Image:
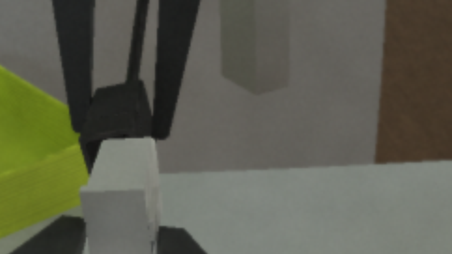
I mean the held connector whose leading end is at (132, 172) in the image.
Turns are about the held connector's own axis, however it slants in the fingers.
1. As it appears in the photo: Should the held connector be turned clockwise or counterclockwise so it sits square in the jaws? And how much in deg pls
12.1 deg clockwise
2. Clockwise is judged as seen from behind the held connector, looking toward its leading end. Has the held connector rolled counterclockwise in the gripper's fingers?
Yes
